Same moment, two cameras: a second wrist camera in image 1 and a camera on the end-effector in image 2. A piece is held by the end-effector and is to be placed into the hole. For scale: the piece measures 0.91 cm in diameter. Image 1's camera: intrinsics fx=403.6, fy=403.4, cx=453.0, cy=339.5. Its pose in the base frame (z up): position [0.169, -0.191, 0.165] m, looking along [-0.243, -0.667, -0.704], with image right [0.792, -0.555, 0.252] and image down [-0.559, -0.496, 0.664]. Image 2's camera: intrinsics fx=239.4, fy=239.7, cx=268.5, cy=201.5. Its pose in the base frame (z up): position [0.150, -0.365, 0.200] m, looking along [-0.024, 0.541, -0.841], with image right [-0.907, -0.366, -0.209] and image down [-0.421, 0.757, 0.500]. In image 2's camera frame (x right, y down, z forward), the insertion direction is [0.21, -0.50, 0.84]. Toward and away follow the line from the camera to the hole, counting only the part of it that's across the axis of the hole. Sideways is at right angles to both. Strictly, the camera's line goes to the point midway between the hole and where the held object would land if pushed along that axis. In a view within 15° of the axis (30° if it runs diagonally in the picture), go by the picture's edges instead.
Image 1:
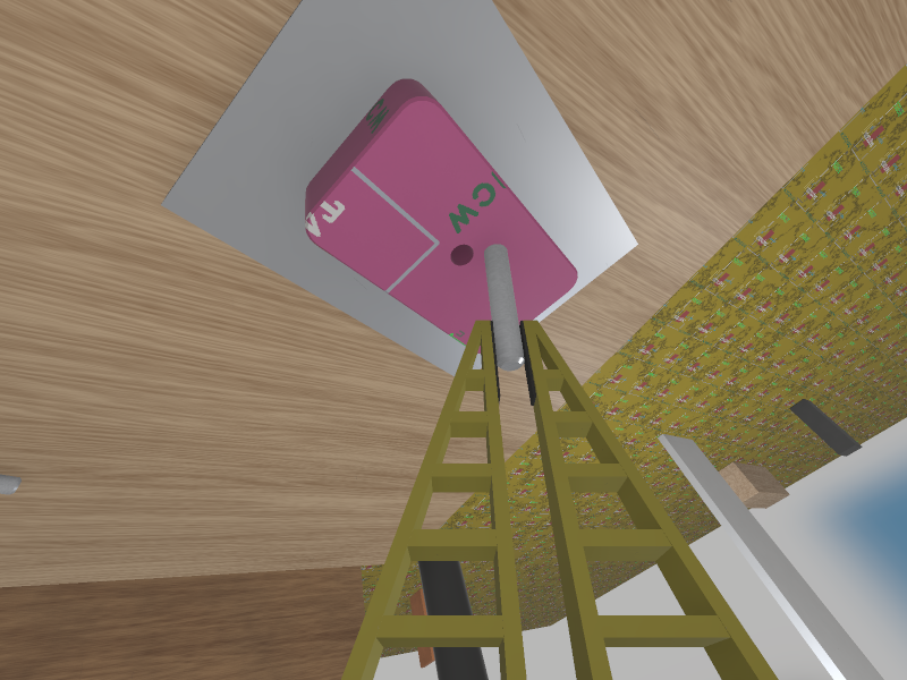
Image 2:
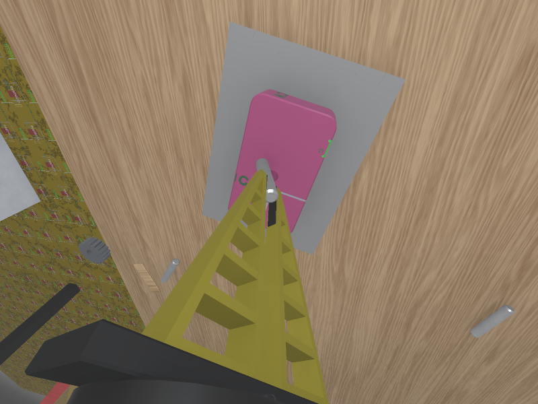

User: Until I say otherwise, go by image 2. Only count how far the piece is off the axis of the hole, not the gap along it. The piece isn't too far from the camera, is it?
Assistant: No, it isn't.
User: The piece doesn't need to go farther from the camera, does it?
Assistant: Yes, it does.
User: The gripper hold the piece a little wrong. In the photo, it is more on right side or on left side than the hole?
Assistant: Left side
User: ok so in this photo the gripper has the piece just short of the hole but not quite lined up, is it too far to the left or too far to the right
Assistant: too far to the left
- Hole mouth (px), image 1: (462, 255)
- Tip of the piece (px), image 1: (495, 250)
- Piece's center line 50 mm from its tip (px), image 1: (510, 364)
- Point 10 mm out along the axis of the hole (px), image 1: (469, 269)
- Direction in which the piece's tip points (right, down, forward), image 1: [-0.05, -0.86, 0.51]
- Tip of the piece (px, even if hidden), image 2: (261, 163)
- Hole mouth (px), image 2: (272, 176)
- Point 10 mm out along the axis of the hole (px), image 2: (269, 181)
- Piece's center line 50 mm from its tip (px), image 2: (270, 196)
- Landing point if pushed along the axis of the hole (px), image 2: (262, 162)
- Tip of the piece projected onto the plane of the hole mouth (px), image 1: (494, 248)
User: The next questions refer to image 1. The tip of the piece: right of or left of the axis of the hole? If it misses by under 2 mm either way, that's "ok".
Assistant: Right
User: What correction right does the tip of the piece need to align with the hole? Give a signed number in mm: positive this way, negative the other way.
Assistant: -12.0
